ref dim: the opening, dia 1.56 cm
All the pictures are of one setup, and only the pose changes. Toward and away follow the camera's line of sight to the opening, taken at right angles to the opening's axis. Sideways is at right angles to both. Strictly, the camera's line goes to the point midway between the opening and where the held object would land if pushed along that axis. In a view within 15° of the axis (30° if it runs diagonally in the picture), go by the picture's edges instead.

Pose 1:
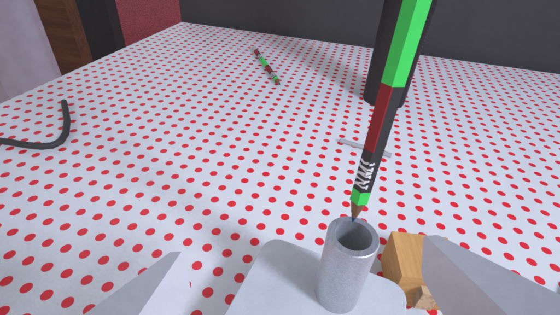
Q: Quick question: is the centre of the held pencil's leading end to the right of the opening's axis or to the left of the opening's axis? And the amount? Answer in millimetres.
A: left, 1.9 mm
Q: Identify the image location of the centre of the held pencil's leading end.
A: (352, 221)
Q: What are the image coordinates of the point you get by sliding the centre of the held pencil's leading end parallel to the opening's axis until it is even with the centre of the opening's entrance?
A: (350, 229)

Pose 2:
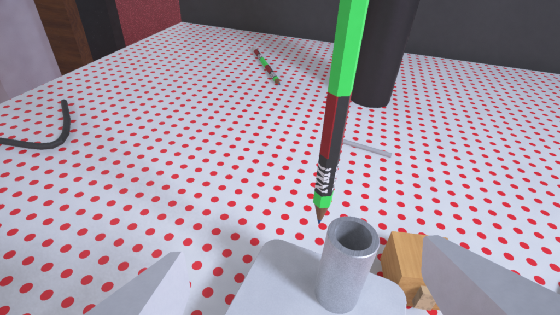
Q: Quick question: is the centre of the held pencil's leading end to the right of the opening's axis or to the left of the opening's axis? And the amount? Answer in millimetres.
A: left, 15.0 mm
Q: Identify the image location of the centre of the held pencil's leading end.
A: (318, 223)
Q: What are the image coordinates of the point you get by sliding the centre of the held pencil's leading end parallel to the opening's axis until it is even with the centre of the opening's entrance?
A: (318, 224)

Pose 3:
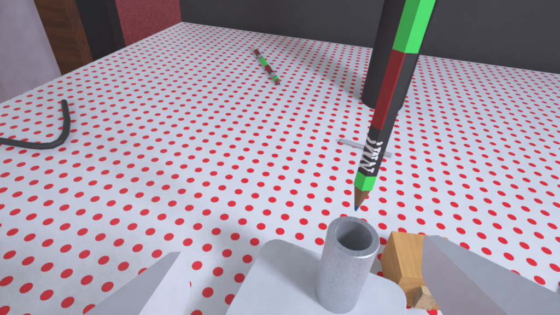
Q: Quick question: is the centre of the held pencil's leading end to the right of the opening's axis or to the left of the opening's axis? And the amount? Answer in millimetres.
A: left, 2.0 mm
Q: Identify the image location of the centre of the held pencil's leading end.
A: (355, 210)
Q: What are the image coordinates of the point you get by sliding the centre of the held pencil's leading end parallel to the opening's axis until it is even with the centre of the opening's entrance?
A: (348, 235)

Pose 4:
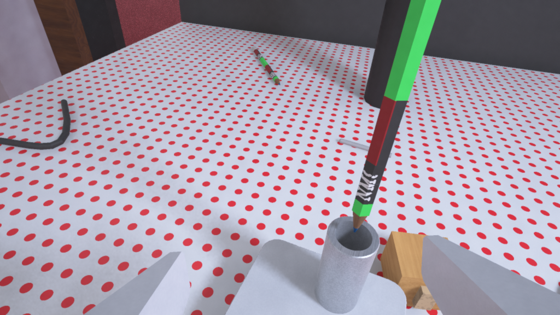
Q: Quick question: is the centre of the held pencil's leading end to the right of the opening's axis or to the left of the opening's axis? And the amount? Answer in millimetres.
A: 0.0 mm
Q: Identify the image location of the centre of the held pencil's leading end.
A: (354, 231)
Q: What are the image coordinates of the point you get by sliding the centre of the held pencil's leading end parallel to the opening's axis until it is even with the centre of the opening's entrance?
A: (353, 235)

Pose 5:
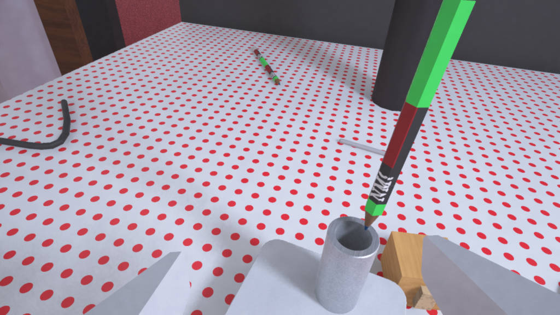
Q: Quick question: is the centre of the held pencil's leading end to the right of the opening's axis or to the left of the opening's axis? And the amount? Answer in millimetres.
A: right, 3.8 mm
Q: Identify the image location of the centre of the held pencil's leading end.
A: (365, 229)
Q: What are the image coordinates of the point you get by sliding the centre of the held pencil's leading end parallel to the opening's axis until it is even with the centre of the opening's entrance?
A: (365, 229)

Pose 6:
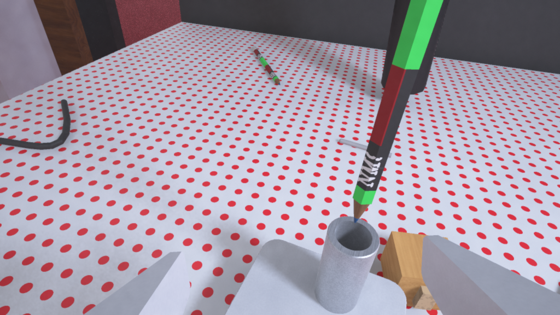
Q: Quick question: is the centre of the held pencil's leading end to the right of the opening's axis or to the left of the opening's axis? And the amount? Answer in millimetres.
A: left, 0.9 mm
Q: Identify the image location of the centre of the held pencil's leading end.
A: (354, 222)
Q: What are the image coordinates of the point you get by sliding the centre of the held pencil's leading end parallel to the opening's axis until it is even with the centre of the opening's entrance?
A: (348, 244)

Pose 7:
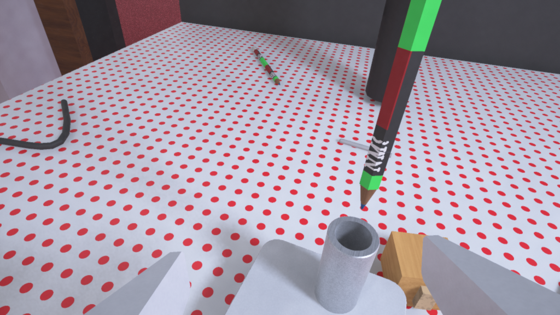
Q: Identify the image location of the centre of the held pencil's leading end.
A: (361, 208)
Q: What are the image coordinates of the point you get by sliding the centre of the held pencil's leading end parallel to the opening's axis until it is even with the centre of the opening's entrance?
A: (353, 236)

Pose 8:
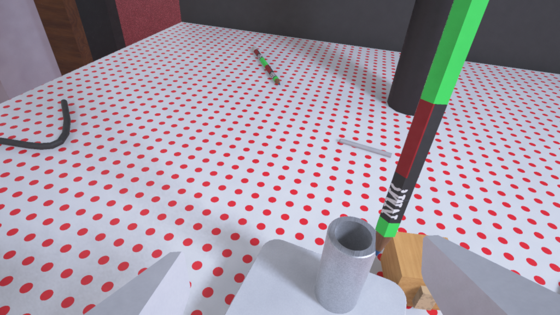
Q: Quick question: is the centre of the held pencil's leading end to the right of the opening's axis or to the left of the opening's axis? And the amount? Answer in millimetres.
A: right, 10.5 mm
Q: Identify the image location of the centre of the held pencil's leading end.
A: (376, 255)
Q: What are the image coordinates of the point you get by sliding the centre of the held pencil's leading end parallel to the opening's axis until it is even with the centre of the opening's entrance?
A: (372, 264)
